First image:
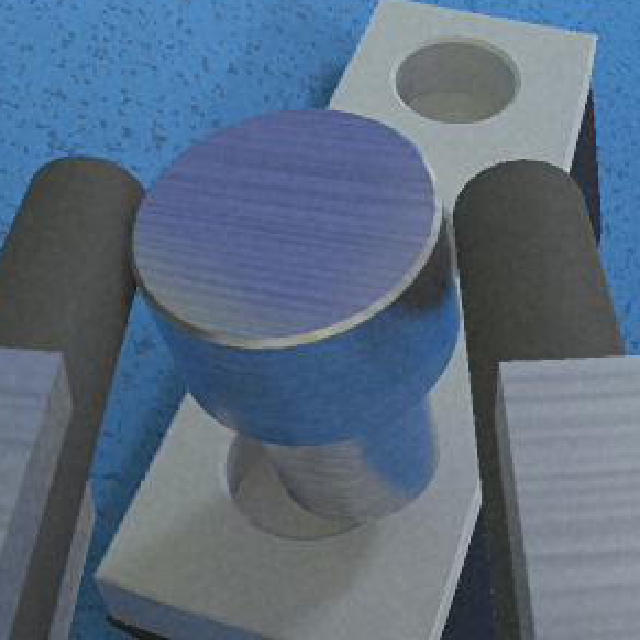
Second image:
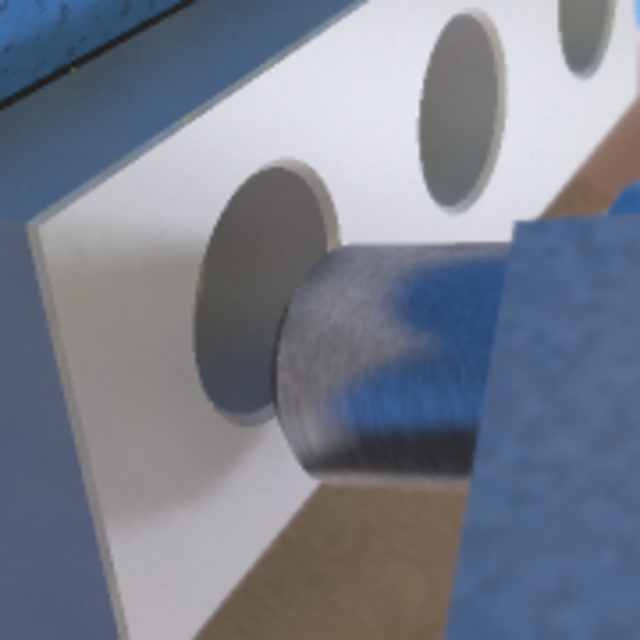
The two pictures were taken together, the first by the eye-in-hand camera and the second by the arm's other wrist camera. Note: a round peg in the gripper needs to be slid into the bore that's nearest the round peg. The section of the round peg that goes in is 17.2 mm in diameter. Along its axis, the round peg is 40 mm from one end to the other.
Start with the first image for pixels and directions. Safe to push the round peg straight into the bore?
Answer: Not yet. Swing the round peg's rear end 9° right, pivoting on its tip. Move the round peg 5.8 mm left and 1.5 mm farther from the camera. Then push it straight in.
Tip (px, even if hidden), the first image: x=360, y=459
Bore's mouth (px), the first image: x=306, y=463
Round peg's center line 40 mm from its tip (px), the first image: x=282, y=217
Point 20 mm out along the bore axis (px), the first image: x=298, y=365
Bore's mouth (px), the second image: x=273, y=291
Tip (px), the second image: x=329, y=363
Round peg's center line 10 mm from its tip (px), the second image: x=452, y=365
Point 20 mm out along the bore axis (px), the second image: x=539, y=324
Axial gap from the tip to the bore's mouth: 3.2 mm
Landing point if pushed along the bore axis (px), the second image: x=289, y=358
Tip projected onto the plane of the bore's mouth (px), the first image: x=360, y=473

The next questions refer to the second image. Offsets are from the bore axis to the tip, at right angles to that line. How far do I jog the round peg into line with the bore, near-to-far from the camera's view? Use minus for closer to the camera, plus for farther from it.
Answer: -3.9 mm

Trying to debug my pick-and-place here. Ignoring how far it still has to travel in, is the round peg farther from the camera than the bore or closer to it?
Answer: Farther

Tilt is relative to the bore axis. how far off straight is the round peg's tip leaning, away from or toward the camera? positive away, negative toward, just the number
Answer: +7°

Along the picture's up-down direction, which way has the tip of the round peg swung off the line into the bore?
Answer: Downward

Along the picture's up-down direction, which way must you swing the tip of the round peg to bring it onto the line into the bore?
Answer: Upward
